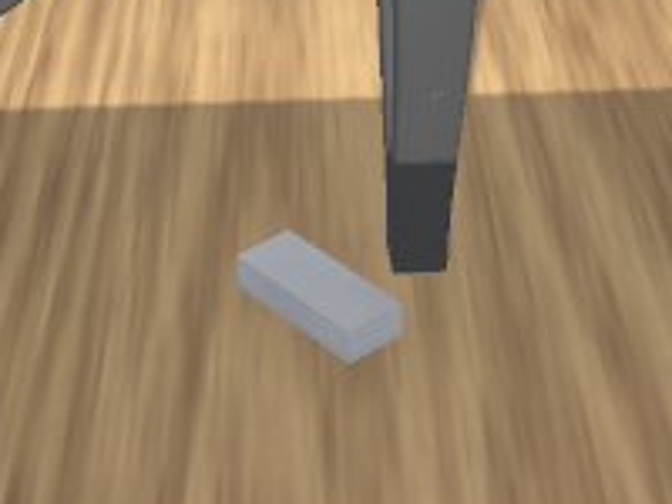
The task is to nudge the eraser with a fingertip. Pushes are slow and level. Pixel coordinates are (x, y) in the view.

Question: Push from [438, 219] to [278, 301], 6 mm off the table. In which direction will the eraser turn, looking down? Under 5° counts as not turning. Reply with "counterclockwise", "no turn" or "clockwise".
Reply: counterclockwise
